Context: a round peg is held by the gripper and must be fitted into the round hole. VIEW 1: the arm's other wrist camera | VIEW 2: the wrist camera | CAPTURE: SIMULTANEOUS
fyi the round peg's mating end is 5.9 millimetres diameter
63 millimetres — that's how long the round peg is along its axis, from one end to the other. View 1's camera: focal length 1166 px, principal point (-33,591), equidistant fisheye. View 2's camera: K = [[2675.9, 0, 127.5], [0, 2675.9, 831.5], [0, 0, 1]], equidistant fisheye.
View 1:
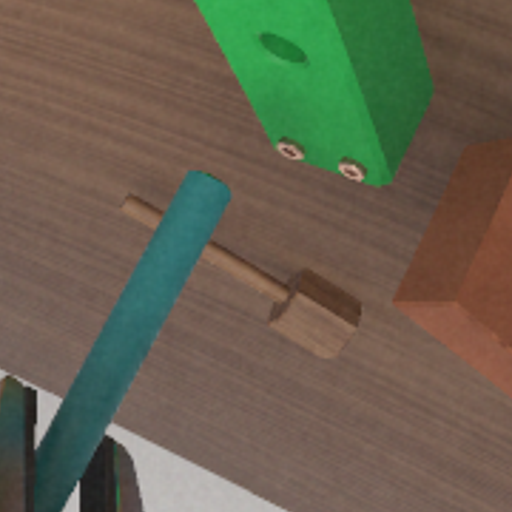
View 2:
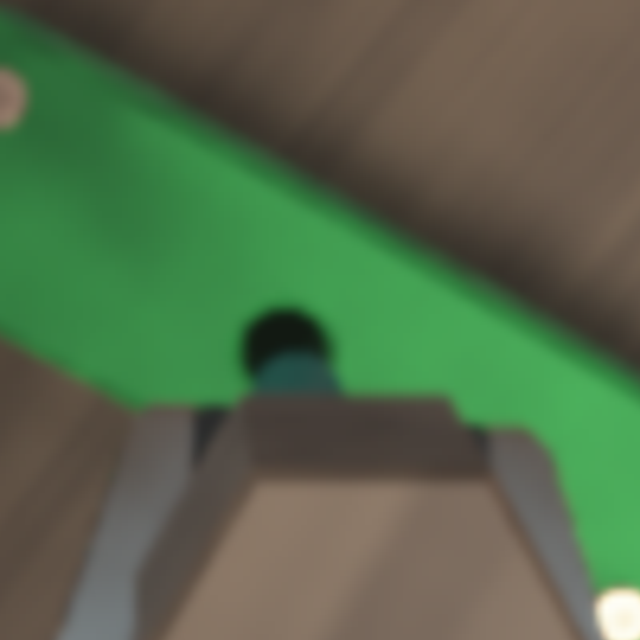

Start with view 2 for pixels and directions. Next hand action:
It's lined up and straight, so slide it straight in.
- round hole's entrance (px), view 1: (280,51)
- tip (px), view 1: (210,182)
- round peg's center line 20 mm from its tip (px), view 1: (131,329)
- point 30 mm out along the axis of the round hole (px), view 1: (171,258)
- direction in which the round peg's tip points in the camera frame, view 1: [0.48, -0.88, -0.09]
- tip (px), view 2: (297,400)
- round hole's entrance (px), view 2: (284,351)
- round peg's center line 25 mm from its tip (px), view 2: (318,480)
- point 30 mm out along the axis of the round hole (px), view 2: (304,434)
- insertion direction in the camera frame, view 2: [0.02, -0.33, 0.94]
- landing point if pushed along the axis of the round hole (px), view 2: (285,350)
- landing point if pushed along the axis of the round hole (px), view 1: (279,51)
